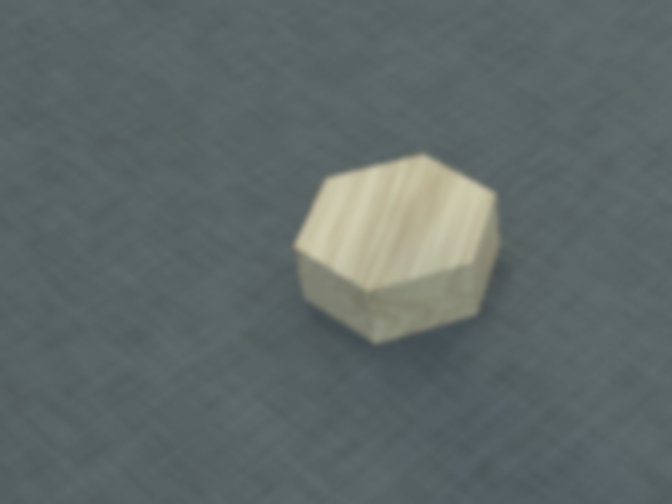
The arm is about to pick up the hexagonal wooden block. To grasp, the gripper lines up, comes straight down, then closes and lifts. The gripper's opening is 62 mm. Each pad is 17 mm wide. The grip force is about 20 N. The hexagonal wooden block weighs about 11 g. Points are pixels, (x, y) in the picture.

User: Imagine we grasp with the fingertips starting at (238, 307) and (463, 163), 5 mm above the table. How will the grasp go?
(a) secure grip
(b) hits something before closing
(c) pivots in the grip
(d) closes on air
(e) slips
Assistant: a
